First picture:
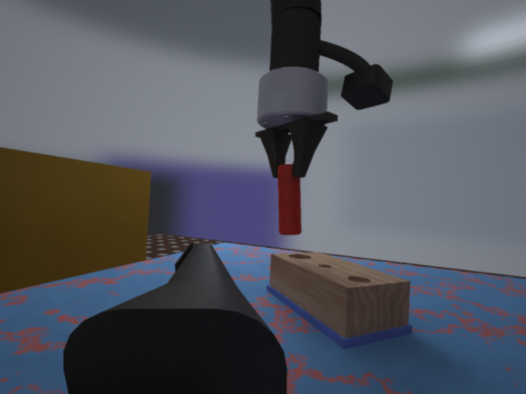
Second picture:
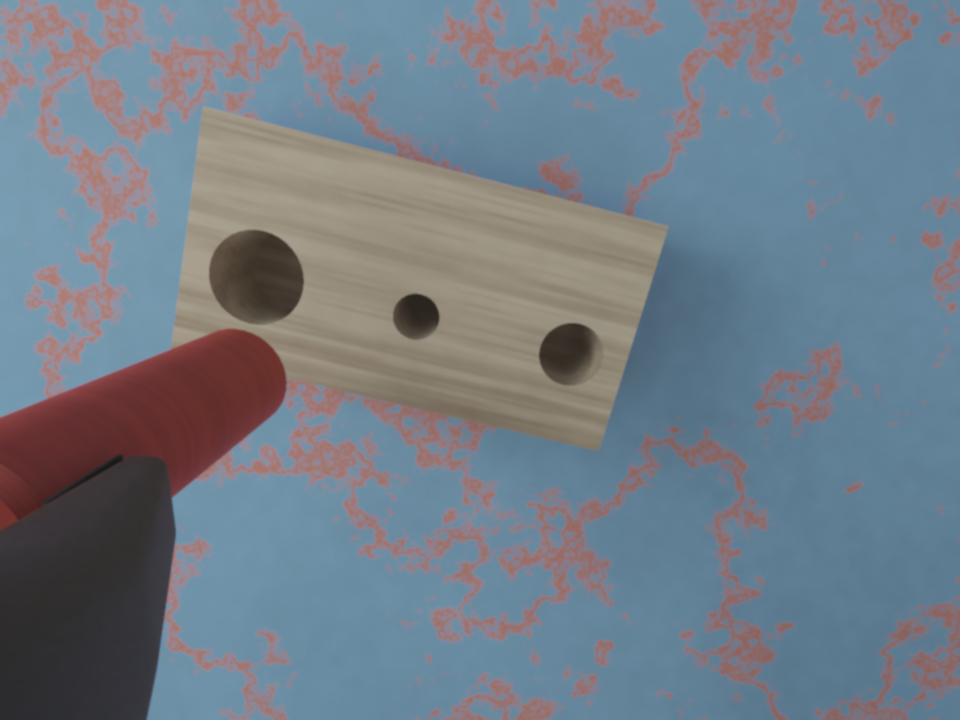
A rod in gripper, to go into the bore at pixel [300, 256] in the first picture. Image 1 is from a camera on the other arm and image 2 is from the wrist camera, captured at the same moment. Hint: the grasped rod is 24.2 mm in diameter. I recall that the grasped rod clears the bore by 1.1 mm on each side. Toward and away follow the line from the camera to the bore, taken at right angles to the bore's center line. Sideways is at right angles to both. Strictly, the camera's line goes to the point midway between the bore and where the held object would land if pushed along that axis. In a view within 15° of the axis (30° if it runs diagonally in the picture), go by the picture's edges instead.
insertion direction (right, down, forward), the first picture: [-0.05, 1.00, -0.01]
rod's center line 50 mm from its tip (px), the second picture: [94, 463]
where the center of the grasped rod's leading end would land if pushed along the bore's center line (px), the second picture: [277, 352]
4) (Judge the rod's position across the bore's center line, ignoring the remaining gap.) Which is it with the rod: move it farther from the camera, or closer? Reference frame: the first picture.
Move it farther from the camera, 18.1 mm.
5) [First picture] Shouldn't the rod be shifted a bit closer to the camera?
No
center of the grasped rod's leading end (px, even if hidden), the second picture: [241, 375]
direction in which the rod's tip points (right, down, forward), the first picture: [0.02, 1.00, -0.05]
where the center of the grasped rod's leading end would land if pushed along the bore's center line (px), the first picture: [288, 259]
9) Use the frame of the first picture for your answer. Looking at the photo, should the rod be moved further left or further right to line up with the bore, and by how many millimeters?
Further right, 11.9 mm
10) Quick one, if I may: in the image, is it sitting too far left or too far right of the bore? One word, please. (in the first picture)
left
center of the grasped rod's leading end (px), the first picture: [290, 234]
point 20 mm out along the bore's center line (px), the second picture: [225, 285]
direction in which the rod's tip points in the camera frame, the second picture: [0.07, -0.25, 0.96]
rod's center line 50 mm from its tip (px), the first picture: [289, 187]
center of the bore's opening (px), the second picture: [256, 278]
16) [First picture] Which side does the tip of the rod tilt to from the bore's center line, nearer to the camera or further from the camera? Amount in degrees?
nearer, 2°
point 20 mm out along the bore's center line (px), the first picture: [300, 238]
